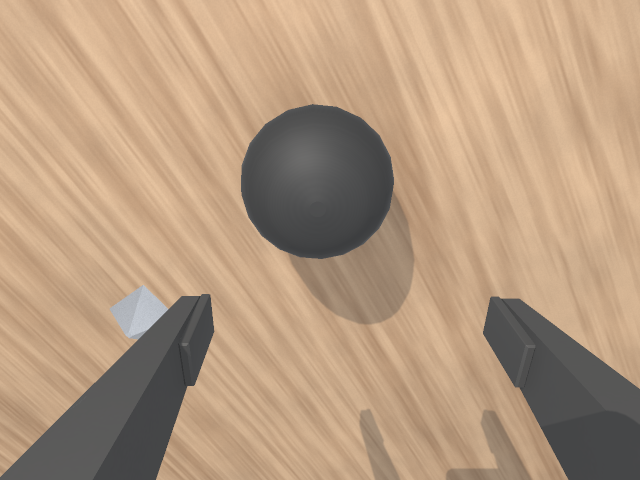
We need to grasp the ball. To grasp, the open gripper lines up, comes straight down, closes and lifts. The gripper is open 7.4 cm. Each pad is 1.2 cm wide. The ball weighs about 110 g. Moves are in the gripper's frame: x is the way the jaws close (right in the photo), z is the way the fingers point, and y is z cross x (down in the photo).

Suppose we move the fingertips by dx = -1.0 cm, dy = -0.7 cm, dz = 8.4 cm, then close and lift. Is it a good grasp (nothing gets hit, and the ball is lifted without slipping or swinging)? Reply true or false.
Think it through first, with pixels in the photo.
Open fingertips: (232, 192) and (397, 194)
Their height above the table: 4.2 cm
Way in: clear.
The fingers overlap it by 2.7 cm from their tips.
Width at the pads: 6.7 cm
Once gripped, the pads press on it about 10° from head-on.
Weight: about 110 g
Center of mass: (317, 183), 0.3 cm horizontally from the middle of where it's gripped
The pads can hold that.
Answer: true
